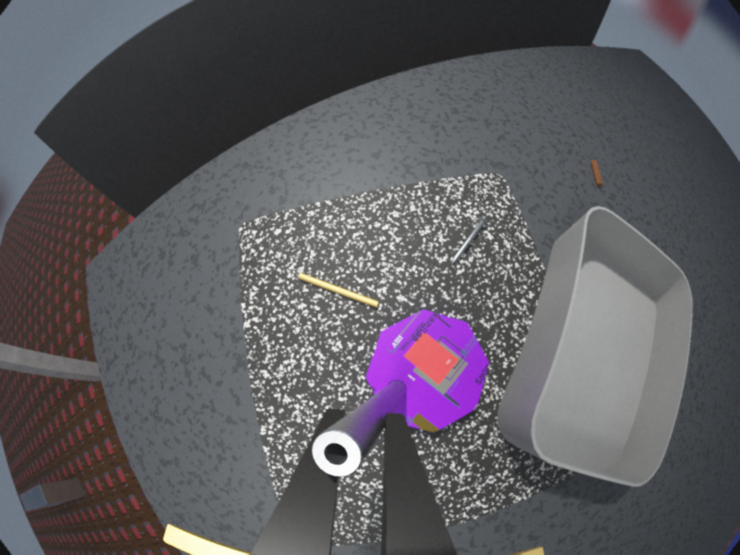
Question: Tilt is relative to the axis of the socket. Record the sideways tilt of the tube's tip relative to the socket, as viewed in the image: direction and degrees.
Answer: Right, 9°

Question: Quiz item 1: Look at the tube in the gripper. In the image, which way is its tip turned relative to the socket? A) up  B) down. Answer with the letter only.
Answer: A

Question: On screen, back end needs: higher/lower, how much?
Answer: Higher, 3°
